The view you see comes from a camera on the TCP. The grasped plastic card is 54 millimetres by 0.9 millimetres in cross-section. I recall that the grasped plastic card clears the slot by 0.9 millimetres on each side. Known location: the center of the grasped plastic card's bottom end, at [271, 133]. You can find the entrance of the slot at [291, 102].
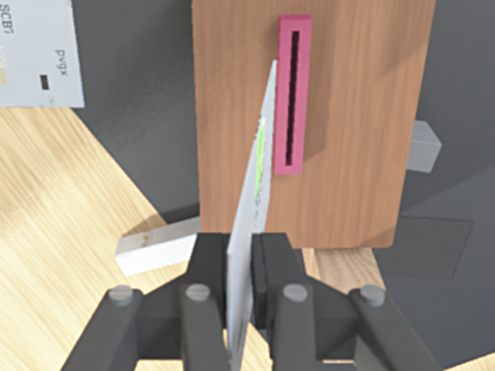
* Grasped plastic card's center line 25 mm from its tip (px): [263, 176]
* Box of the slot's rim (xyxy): [284, 30, 299, 165]
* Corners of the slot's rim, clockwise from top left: [291, 30], [299, 30], [292, 165], [284, 165]
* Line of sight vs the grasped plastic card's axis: 31 deg
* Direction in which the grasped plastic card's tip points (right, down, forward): [0.18, -0.45, 0.87]
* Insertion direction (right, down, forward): [0.00, -0.46, 0.89]
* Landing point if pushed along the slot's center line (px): [267, 107]
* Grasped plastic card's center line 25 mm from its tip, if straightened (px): [278, 177]
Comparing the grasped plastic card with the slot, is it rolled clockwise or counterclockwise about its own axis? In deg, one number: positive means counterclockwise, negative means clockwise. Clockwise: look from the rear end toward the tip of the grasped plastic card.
-1
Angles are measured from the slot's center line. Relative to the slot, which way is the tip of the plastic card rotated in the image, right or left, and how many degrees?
Right, 10 degrees
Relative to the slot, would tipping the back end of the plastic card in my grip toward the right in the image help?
Yes
